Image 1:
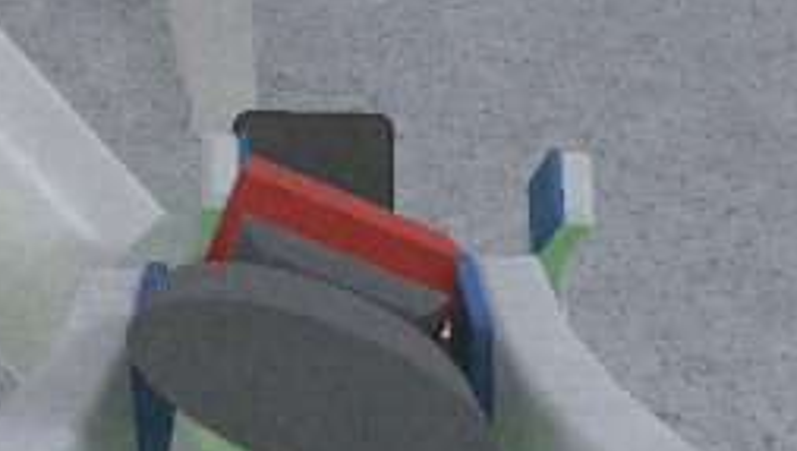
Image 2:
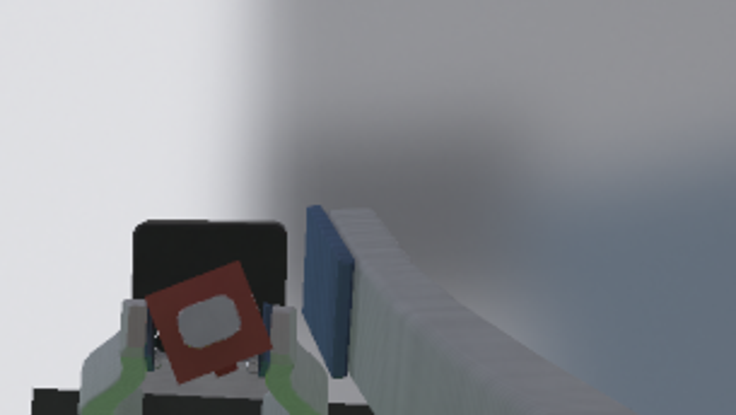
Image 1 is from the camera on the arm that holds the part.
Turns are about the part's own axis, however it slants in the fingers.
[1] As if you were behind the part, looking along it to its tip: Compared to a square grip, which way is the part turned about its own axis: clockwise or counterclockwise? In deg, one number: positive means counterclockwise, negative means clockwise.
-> -24
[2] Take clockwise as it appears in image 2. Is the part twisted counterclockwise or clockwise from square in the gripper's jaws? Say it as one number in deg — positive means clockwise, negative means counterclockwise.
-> -24
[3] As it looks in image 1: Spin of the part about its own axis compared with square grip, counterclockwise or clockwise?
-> clockwise
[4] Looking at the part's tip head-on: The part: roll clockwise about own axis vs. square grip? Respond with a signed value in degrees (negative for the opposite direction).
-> -24
